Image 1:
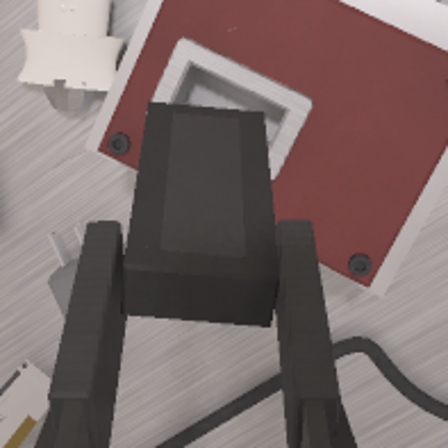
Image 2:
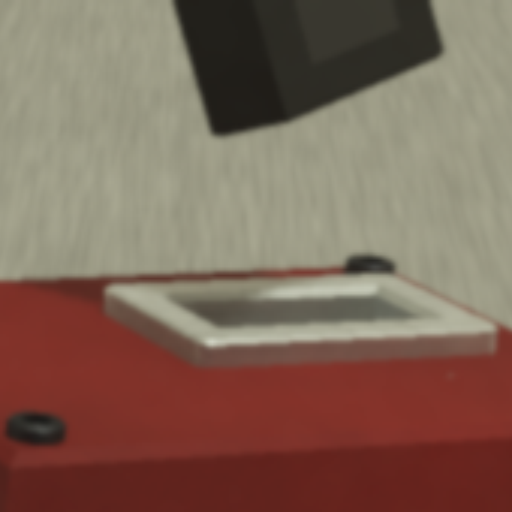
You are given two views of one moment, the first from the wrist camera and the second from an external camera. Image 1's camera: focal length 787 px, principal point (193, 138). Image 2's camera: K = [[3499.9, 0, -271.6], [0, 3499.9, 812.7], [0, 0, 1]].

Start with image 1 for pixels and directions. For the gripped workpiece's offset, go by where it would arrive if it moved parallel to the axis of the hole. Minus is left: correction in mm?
2.1 mm

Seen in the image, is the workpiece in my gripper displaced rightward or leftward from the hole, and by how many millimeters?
Leftward, 2.1 mm

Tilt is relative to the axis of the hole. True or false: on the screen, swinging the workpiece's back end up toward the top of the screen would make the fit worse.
False

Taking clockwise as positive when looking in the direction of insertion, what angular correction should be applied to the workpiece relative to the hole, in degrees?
17°

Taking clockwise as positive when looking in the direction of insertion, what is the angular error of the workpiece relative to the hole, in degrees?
-17°

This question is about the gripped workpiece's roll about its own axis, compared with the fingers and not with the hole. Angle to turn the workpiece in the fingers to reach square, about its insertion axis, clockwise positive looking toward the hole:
-7°

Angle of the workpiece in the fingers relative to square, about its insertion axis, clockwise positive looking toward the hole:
+7°

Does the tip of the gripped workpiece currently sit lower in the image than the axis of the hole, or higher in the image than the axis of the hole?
Lower
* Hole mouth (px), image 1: (227, 109)
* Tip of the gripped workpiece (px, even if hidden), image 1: (203, 127)
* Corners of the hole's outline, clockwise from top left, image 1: (190, 64), (286, 111), (264, 155), (169, 108)
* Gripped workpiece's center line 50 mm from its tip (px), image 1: (199, 264)
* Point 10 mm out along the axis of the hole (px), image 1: (221, 114)
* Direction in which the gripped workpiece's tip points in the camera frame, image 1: [0.03, -0.53, 0.85]
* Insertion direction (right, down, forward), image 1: [0.19, -0.17, 0.97]
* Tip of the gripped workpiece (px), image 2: (329, 97)
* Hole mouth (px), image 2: (301, 305)
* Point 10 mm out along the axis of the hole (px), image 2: (312, 222)
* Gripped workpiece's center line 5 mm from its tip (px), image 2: (317, 55)
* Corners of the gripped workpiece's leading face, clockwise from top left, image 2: (220, 137), (369, 74), (438, 58), (288, 122)
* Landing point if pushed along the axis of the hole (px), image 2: (303, 300)
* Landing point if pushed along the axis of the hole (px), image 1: (219, 113)

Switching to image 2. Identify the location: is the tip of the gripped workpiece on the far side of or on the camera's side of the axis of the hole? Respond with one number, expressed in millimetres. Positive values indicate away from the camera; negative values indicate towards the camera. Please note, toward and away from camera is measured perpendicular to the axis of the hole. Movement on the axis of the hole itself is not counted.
2.4

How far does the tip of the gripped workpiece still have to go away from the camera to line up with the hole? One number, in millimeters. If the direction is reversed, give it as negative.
-2.4
